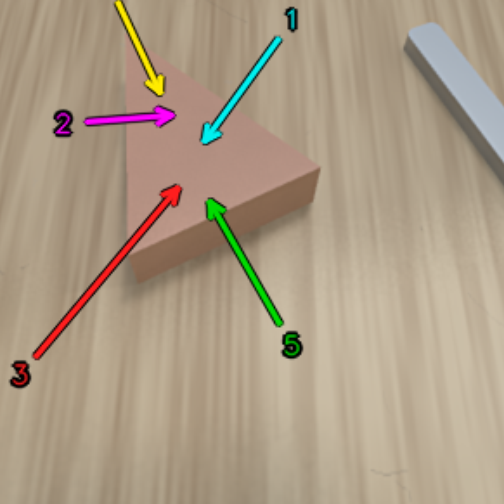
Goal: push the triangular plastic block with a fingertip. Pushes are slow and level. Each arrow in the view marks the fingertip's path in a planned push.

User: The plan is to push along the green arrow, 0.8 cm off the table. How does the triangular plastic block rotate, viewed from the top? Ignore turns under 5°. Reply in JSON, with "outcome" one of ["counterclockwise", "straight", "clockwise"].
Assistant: {"outcome": "straight"}
